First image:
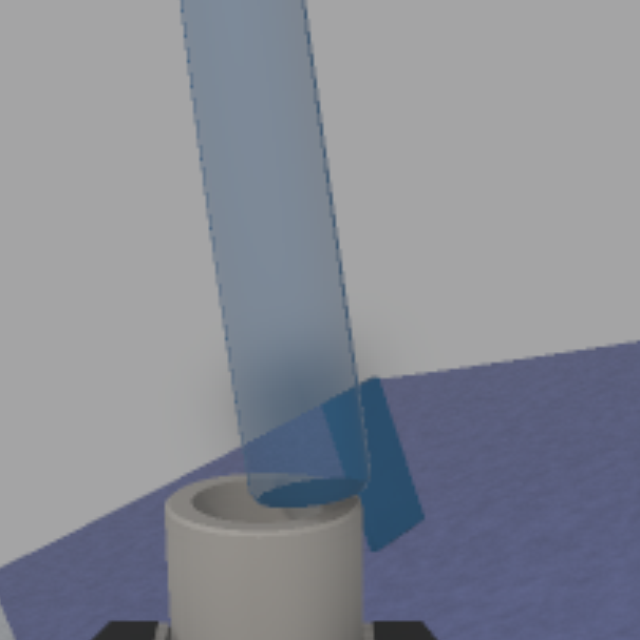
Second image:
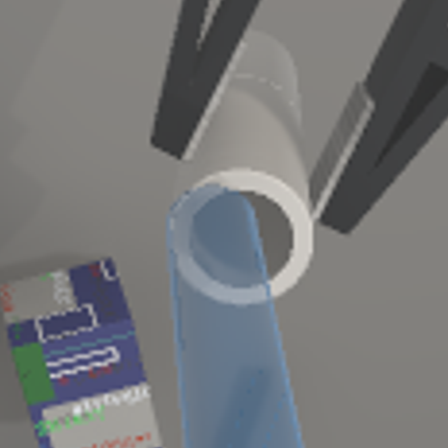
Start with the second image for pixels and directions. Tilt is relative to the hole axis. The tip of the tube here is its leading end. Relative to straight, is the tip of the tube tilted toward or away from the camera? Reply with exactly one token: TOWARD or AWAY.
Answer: TOWARD

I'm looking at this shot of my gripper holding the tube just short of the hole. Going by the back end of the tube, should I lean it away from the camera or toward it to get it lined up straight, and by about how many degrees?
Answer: Toward the camera, 6°

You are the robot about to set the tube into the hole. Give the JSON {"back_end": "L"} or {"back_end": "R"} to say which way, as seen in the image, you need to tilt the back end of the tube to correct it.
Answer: {"back_end": "L"}

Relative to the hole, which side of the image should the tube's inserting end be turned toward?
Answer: Right

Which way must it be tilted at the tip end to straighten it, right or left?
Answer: right

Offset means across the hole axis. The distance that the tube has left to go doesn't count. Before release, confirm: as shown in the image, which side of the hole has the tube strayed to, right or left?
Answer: Left

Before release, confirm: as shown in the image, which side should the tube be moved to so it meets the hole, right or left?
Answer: Right

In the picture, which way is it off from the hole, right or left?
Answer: left

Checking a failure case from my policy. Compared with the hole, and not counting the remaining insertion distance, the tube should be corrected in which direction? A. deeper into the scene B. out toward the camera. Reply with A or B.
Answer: A

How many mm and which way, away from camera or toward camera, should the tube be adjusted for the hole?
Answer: 2.5 mm away from the camera.
